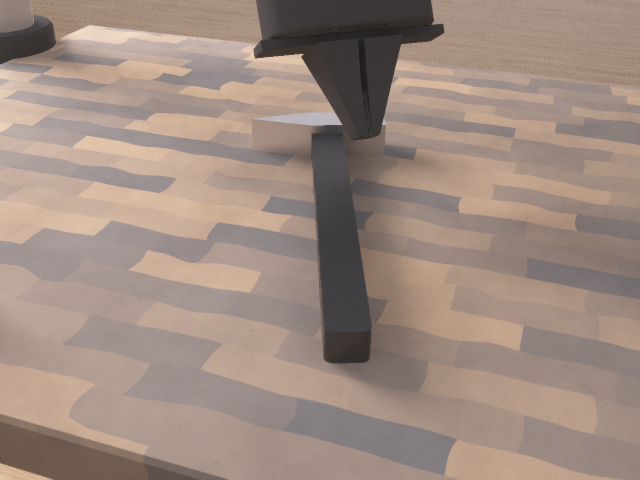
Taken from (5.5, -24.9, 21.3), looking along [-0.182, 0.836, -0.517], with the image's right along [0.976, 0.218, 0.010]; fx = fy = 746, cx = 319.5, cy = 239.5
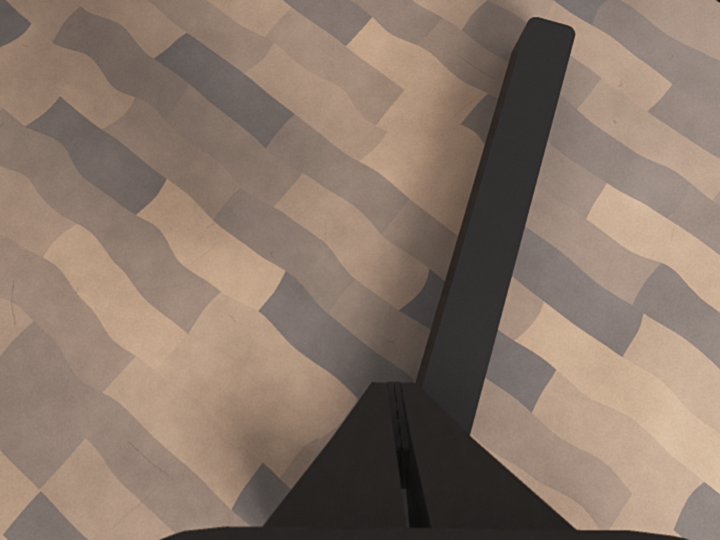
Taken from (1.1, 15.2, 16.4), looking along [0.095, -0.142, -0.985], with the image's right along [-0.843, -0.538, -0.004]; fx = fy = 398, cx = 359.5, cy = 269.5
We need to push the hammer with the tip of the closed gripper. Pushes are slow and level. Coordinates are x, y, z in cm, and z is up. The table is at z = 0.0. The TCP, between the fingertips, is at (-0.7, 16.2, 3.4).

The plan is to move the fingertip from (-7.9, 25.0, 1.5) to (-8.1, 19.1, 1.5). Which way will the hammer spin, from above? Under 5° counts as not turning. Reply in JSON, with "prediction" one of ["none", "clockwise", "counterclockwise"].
{"prediction": "counterclockwise"}
